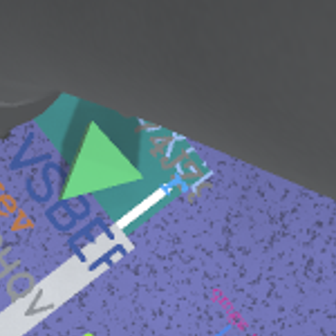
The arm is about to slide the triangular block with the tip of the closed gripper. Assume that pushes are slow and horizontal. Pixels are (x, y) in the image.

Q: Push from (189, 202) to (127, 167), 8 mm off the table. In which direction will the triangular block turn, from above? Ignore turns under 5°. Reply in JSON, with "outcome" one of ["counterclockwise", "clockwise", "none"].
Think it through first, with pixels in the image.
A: In the image, it goes mostly left.
The center of mass is at (96, 167).
The push's line passes above the center of mass.
Pushing left, above the center of mass, turns it counterclockwise.
Answer: {"outcome": "counterclockwise"}
